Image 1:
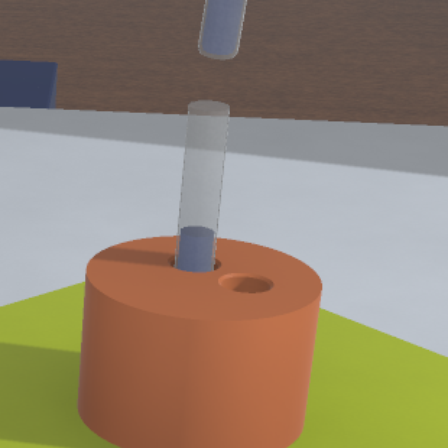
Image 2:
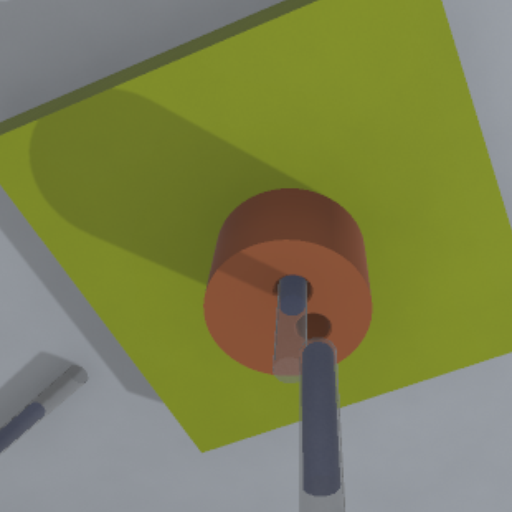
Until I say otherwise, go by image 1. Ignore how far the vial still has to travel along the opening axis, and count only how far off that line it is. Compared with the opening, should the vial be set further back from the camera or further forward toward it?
Further forward
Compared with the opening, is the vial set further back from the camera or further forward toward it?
Further back
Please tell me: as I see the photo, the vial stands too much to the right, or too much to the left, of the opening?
Too much to the left
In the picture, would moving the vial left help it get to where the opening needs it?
No
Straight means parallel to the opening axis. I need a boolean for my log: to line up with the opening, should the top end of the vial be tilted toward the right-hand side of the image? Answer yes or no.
no
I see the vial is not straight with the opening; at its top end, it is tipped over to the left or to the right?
It is tipped to the right.
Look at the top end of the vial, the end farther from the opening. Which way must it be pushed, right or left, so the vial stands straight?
Left
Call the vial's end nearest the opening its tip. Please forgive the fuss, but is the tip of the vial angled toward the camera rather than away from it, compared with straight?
No
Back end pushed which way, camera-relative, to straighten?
Away from the camera.
